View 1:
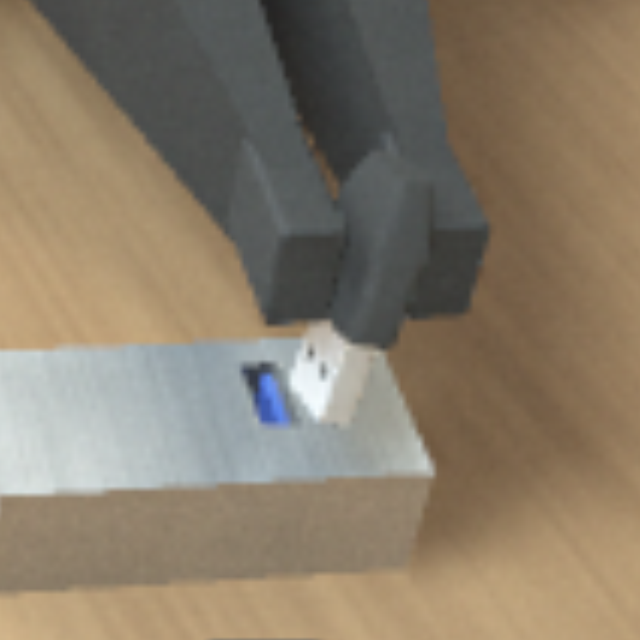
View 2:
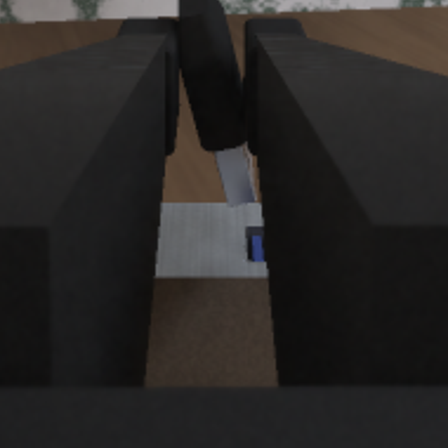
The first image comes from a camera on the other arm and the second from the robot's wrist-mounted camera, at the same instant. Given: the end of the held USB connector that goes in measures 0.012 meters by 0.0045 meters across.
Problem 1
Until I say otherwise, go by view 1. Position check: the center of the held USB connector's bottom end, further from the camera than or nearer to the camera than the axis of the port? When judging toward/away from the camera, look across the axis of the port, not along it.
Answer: nearer
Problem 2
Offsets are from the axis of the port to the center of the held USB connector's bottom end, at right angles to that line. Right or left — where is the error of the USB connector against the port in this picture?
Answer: Right
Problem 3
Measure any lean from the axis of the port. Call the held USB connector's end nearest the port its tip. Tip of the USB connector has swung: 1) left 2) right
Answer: 1
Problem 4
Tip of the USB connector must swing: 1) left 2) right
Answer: 2
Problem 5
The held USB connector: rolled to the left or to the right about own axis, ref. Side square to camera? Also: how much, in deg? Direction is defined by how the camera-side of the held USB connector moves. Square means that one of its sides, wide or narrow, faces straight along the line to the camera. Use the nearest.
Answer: 26° right
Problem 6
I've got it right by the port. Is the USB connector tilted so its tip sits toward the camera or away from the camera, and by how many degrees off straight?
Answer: Tip toward the camera, 20°
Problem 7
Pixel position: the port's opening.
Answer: (269, 394)
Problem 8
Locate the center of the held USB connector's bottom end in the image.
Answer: (318, 404)
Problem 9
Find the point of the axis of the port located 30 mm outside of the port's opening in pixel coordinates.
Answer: (308, 213)
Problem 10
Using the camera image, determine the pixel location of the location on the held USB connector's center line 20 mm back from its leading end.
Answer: (368, 262)
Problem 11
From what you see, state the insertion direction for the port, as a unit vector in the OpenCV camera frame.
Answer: [-0.07, 0.71, 0.70]
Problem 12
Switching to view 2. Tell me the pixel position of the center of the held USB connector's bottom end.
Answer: (240, 182)
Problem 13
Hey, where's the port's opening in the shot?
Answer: (263, 243)
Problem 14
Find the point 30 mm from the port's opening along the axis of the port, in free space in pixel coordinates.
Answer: (265, 46)
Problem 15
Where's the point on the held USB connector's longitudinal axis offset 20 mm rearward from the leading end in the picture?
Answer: (212, 74)
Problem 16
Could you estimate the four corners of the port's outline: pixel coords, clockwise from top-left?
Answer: (244, 226), (278, 226), (284, 261), (247, 261)
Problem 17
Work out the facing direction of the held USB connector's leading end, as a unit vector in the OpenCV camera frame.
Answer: [0.22, 0.89, 0.41]
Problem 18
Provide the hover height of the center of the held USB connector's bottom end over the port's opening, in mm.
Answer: 6.2
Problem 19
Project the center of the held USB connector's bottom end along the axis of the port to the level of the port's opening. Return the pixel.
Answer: (240, 219)
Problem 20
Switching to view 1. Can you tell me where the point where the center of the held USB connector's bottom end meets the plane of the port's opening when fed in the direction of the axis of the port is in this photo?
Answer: (310, 440)
